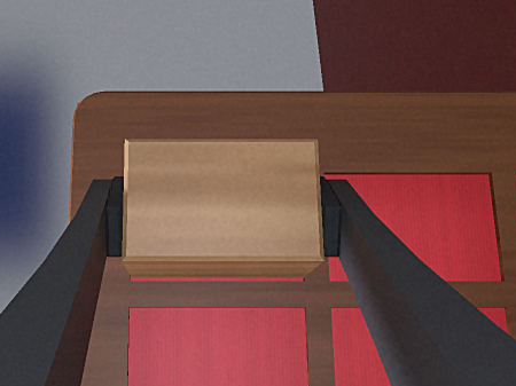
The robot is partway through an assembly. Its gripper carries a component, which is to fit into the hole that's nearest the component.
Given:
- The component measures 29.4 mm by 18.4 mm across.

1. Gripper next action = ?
It's lined up and straight, so guide it straight in.
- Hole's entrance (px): (216, 225)
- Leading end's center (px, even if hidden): (216, 224)
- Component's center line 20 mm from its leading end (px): (221, 201)
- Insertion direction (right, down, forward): [0.00, 0.31, 0.95]
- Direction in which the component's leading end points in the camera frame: [0.00, 0.31, 0.95]
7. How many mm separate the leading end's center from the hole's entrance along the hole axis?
Hard to tell from nearly end-on: roughly 0 to 7 mm. A side view would help.
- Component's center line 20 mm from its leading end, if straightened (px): (221, 201)
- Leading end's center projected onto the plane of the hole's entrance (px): (216, 225)
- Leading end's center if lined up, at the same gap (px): (216, 225)
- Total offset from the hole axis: 0.1 mm
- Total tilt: 0 degrees
